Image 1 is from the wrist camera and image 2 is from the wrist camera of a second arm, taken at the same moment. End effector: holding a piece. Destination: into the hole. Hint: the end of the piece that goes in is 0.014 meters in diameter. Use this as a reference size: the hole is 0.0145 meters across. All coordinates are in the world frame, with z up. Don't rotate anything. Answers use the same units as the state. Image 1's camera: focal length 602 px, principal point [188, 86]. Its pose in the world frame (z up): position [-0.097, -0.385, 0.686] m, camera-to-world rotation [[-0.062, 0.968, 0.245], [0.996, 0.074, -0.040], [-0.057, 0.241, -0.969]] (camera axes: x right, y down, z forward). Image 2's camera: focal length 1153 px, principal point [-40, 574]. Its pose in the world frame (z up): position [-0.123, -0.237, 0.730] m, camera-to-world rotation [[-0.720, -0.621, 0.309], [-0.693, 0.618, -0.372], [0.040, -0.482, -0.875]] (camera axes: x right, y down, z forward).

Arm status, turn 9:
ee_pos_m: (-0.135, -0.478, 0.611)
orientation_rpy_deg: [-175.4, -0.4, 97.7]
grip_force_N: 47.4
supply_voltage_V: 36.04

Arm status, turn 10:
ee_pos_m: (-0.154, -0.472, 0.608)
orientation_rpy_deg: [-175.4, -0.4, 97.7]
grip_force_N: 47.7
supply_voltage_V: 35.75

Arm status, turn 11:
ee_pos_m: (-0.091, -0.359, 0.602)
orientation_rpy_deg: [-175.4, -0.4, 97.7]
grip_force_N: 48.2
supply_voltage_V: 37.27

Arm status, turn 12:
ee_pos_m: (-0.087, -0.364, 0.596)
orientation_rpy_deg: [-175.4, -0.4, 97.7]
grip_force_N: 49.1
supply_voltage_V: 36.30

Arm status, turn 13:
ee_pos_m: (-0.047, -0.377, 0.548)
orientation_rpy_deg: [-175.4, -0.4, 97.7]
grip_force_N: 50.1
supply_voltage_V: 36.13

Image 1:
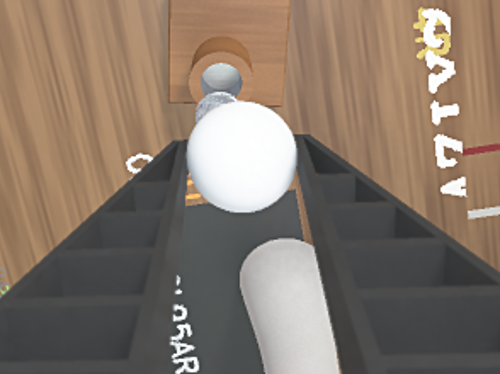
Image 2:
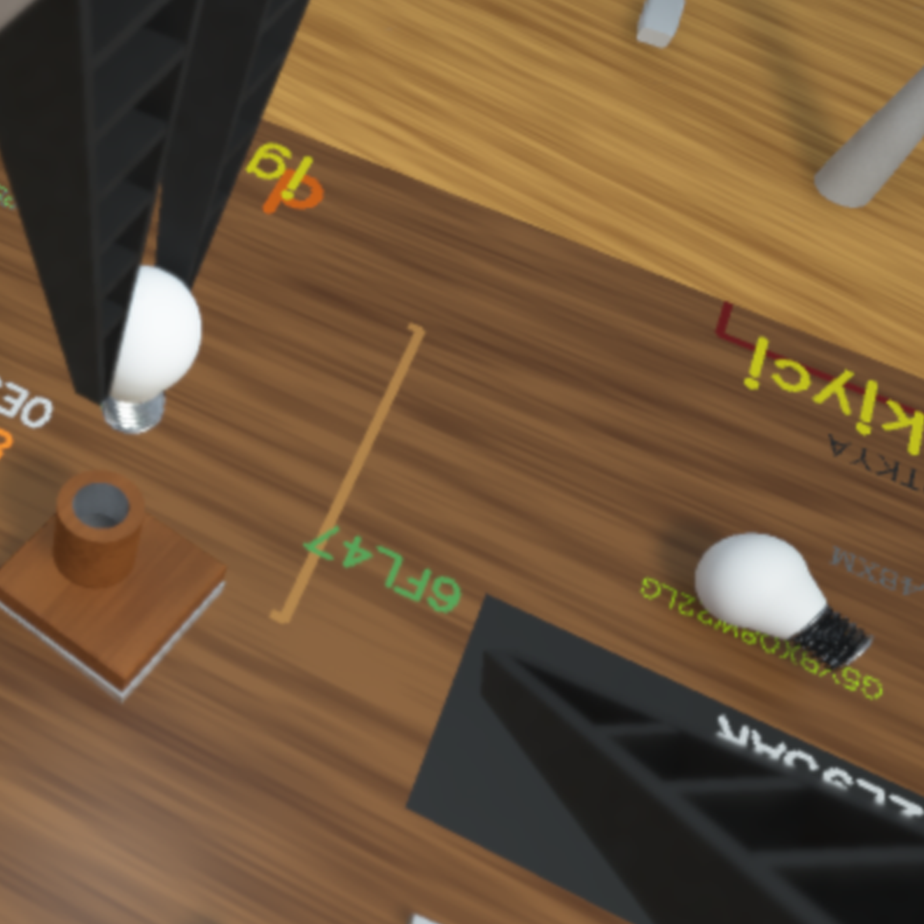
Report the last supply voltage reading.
36.13 V
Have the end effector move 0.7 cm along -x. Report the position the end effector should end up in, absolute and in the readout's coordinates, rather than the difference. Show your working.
Now at (-0.047, -0.377, 0.548)
Move by (-0.007, 0.000, 0.000)
x: -0.047 - 0.007 = -0.054
y: -0.377 + 0.000 = -0.377
z: 0.548 + 0.000 = 0.548
=> (-0.054, -0.377, 0.548)
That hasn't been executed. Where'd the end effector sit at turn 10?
(-0.154, -0.472, 0.608)
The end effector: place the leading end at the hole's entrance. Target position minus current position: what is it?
(0.001, 0.001, -0.041)
